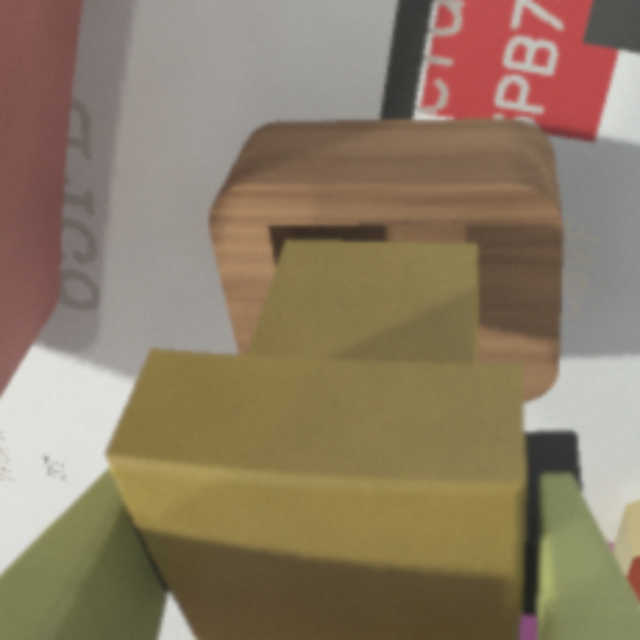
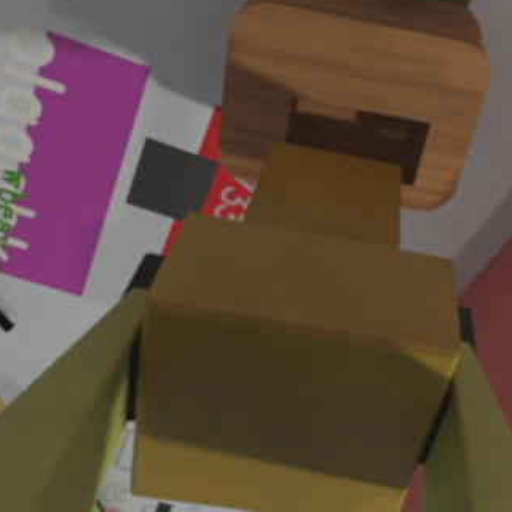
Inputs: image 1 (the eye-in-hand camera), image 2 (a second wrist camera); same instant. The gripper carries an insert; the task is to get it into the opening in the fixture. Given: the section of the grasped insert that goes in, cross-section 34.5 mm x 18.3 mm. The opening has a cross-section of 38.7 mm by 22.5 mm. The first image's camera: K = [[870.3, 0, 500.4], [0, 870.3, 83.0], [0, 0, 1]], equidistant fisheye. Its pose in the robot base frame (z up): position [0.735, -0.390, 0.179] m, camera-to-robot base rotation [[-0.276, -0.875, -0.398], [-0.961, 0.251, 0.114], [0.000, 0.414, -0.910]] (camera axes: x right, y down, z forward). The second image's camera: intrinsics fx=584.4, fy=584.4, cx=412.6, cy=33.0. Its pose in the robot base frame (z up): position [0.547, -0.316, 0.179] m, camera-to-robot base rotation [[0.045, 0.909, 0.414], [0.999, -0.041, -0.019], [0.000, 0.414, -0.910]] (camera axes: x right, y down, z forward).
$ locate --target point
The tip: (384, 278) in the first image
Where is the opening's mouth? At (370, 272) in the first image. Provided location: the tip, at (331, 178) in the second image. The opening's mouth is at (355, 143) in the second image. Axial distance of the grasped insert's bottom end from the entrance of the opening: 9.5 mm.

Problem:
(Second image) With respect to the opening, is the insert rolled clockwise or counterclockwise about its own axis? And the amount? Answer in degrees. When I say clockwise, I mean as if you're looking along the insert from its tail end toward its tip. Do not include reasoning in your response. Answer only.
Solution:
clockwise, 1 degree
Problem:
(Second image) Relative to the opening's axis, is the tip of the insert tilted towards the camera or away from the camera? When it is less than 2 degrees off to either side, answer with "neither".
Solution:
neither
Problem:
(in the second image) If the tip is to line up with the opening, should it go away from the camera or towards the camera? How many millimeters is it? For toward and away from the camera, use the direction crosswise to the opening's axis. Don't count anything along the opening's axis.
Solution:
towards, 5.7 mm
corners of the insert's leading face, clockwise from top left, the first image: (294, 241), (470, 244), (472, 312), (305, 308)
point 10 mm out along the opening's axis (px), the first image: (363, 304)
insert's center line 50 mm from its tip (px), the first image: (347, 492)
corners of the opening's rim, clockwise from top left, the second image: (292, 96), (430, 123), (413, 186), (281, 163)
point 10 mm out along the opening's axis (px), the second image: (351, 165)
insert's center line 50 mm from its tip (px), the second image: (300, 340)
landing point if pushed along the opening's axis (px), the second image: (336, 157)
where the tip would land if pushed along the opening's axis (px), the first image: (390, 248)
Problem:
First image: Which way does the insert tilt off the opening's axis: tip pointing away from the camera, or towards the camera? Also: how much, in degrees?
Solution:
towards, 1 degree
